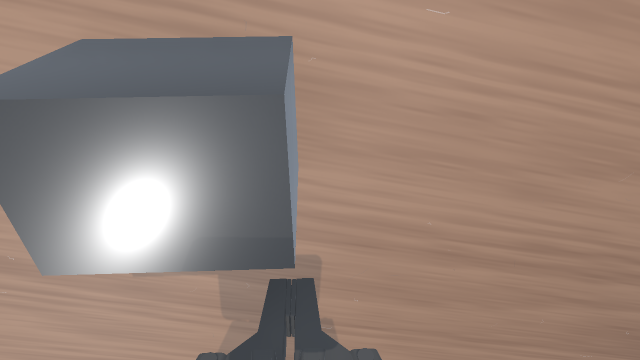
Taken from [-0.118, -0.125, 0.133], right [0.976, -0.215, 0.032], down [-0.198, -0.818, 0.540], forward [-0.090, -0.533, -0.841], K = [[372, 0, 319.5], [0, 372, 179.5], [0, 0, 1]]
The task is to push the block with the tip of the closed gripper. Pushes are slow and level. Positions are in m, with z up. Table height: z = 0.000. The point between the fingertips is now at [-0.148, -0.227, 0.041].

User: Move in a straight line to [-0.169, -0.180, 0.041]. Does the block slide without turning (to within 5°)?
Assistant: Yes
